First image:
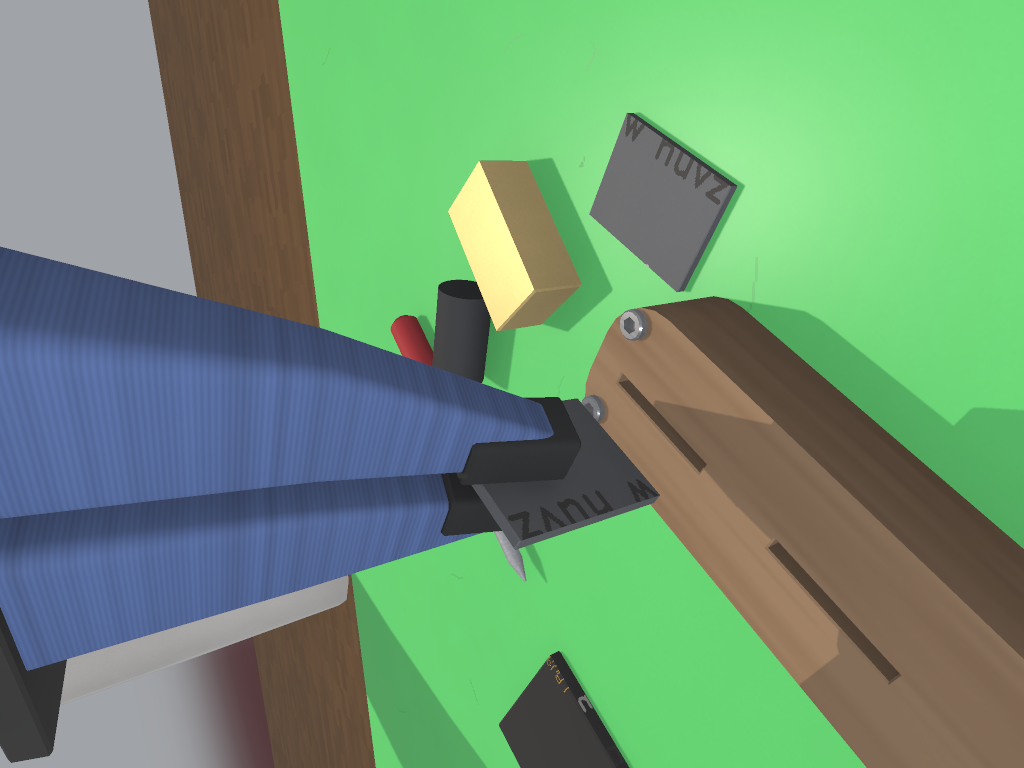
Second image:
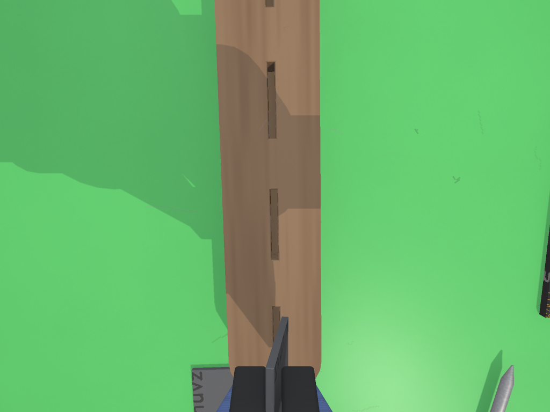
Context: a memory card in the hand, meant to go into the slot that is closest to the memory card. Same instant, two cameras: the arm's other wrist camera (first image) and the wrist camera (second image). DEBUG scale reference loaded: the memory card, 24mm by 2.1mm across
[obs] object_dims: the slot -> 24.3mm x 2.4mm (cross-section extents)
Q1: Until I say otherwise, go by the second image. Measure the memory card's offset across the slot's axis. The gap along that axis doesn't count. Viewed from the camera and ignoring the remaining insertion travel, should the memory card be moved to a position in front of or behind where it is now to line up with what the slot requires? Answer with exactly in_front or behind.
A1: behind
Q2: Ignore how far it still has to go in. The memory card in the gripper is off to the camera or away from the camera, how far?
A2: To the camera, 1.2 mm.
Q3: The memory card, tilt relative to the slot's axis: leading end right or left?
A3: Right
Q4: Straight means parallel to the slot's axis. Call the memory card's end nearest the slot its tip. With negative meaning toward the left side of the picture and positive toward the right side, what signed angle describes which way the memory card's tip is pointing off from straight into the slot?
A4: +8°
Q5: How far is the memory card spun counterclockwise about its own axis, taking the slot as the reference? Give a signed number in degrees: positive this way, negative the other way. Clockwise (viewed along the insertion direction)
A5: -1
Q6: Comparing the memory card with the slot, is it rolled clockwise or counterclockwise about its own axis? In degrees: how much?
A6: Clockwise, 1°
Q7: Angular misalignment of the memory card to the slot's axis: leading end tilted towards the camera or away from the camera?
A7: Away
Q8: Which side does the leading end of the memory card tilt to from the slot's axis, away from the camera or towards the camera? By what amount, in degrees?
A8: Away, 2°
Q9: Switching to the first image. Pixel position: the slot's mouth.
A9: [658, 421]
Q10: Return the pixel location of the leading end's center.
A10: [614, 448]
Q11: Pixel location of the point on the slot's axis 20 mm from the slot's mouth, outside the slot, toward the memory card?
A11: [576, 444]
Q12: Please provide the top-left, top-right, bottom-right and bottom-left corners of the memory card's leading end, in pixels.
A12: [578, 398], [661, 494], [654, 502], [573, 406]
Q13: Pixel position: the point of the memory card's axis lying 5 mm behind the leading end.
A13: [595, 452]
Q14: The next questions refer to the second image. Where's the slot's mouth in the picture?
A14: [276, 340]
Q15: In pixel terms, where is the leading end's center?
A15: [285, 352]
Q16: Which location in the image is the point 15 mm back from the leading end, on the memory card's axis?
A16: [279, 377]
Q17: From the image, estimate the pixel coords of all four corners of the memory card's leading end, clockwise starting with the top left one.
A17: [281, 316], [288, 316], [288, 387], [281, 387]
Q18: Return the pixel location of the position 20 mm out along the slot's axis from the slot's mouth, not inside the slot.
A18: [277, 372]
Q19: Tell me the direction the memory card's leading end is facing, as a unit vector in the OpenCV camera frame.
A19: [0.14, -0.09, 0.99]
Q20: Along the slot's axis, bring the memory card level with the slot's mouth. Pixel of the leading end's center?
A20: [284, 336]
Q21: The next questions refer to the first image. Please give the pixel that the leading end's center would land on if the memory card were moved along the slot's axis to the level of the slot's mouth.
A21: [656, 435]
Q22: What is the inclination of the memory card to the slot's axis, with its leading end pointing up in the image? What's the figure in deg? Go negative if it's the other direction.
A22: -3
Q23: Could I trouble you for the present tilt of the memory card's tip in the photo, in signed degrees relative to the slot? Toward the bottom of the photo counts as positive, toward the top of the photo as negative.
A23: +3°
